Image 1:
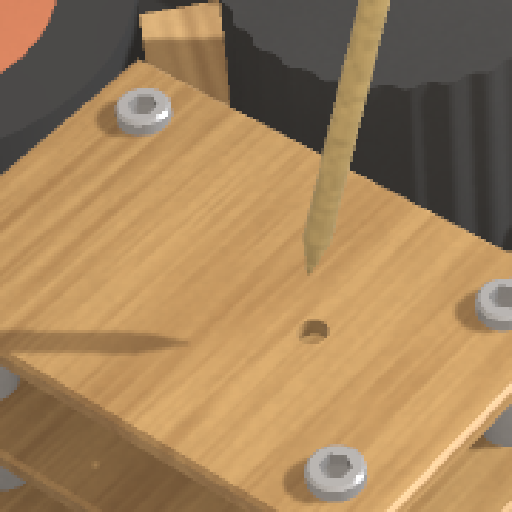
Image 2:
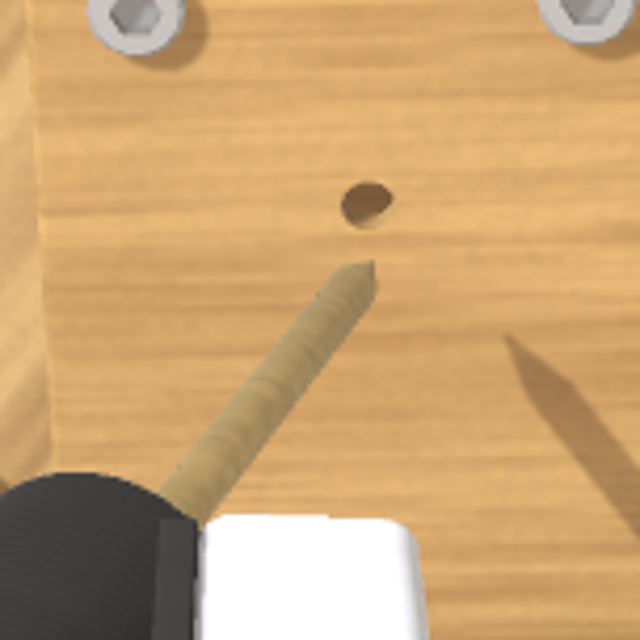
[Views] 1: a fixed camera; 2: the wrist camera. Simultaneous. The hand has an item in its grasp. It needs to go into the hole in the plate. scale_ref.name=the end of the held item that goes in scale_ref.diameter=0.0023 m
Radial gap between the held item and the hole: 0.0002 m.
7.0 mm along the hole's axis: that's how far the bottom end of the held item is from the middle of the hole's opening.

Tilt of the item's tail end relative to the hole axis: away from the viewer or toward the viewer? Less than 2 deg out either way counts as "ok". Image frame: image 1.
Away

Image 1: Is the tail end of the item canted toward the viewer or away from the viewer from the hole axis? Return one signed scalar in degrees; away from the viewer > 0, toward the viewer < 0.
8

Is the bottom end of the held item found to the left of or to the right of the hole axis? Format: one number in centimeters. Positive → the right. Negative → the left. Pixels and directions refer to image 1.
0.01

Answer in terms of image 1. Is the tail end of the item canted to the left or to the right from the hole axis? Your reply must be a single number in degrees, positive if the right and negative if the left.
15

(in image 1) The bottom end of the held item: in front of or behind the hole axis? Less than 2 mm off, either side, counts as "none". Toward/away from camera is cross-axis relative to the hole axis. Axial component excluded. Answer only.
none
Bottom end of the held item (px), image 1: (308, 272)
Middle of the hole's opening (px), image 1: (312, 332)
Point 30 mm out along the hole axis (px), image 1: (288, 58)
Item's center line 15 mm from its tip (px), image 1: (346, 118)
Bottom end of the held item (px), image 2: (371, 263)
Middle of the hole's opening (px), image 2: (368, 206)
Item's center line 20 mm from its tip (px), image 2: (246, 424)
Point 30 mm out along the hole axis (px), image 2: (383, 511)
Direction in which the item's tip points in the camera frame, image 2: [0.32, -0.22, 0.92]
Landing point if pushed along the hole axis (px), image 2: (368, 202)
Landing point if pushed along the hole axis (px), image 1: (314, 333)

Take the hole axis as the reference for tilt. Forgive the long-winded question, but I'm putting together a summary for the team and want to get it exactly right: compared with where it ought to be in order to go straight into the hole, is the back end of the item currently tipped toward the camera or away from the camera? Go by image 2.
Toward

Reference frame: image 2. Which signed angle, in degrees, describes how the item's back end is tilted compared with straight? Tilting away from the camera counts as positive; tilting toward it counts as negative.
-6°
